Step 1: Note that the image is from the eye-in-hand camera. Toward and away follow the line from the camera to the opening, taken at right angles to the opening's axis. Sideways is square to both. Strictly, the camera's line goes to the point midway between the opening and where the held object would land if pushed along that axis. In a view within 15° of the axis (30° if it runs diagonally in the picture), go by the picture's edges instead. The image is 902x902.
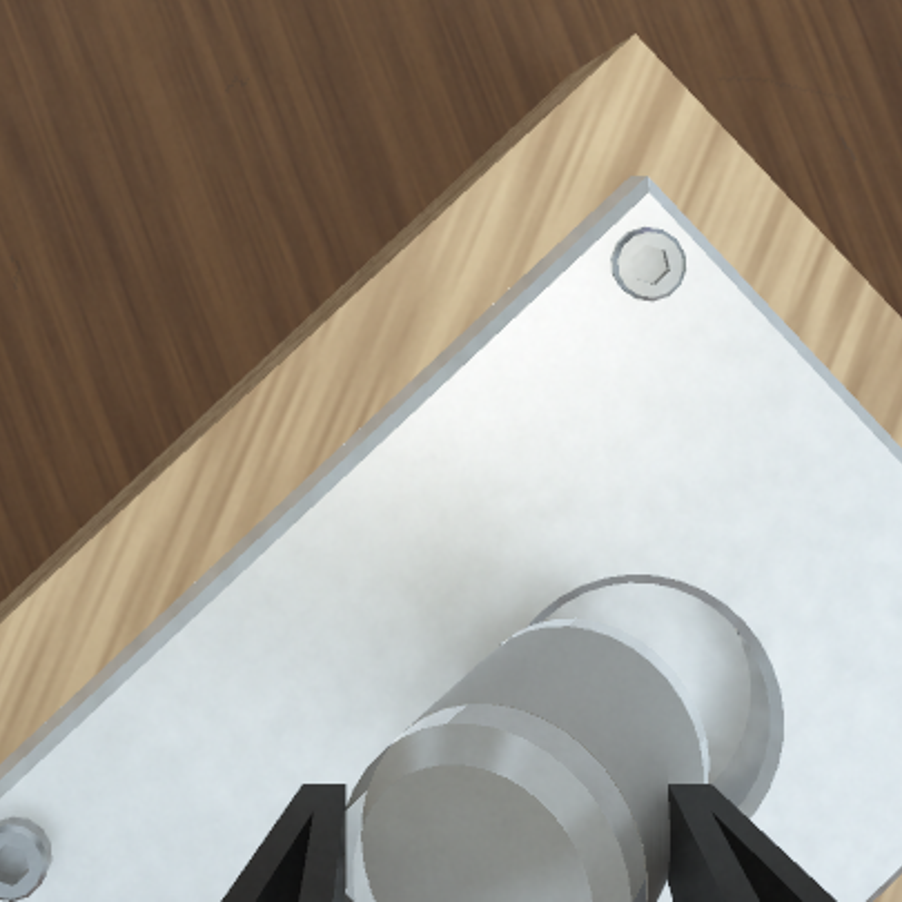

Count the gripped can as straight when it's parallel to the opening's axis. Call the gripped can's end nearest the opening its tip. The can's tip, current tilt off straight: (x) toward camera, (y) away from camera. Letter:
y

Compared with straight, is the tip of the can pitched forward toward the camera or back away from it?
The tip is pitched back away from the camera.

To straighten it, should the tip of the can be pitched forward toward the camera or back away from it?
The tip should be pitched forward toward the camera.

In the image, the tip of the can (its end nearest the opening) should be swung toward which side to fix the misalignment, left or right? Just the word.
left

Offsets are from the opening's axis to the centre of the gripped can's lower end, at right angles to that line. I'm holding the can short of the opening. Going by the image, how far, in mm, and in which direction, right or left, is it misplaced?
4.4 mm, left

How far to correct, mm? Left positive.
-4.4 mm

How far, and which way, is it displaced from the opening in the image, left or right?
4.4 mm left

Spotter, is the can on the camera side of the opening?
Yes

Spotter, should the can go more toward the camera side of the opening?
No

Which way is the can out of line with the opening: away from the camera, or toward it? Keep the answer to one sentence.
It is out of line toward the camera.
